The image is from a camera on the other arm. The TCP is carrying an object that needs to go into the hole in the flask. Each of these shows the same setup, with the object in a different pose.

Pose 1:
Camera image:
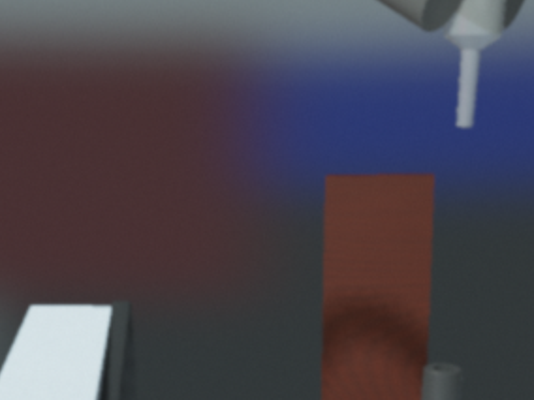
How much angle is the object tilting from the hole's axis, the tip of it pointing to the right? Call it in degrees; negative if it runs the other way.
0
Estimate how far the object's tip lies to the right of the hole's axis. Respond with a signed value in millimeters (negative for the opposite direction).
0
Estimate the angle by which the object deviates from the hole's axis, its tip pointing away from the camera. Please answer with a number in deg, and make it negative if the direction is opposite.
0
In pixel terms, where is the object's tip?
(464,126)
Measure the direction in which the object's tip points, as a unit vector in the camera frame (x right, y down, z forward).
[0.00, 0.94, 0.33]
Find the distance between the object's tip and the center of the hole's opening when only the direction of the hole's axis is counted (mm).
58

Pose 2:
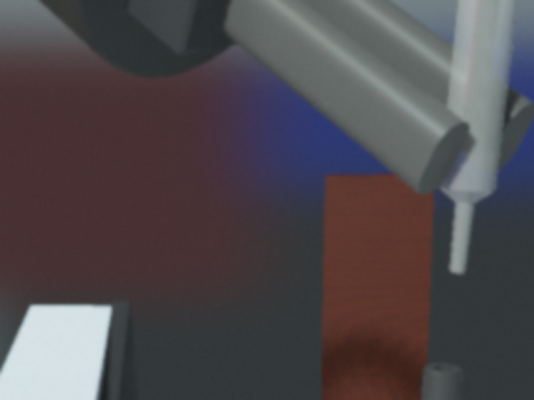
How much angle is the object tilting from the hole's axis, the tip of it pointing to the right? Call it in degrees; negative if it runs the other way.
-1
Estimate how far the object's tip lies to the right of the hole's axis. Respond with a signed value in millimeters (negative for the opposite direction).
1
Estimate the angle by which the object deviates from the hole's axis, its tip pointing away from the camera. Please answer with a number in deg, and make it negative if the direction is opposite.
-2
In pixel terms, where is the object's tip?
(457,271)
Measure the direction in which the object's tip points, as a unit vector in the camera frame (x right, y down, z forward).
[-0.03, 0.95, 0.31]
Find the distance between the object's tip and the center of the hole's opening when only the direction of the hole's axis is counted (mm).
24
